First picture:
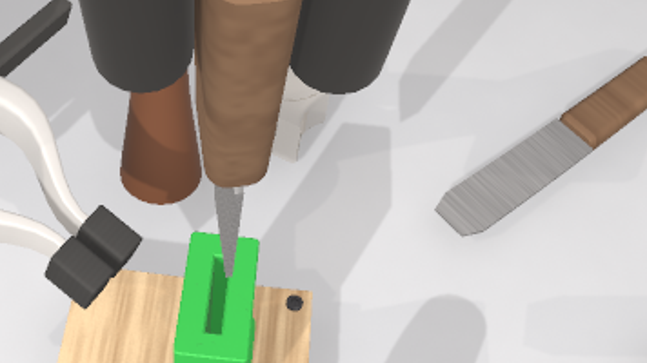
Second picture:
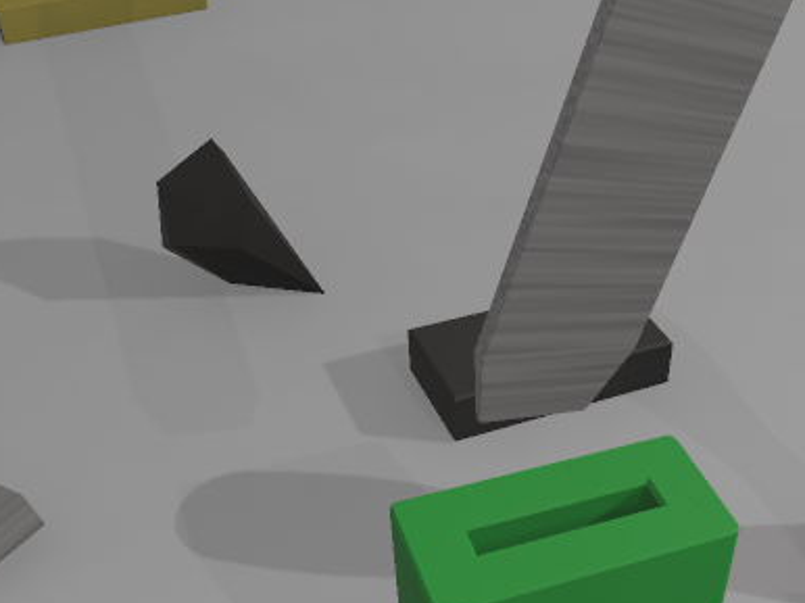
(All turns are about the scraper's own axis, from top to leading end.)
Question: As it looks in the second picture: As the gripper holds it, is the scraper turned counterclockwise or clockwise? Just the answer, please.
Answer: counterclockwise
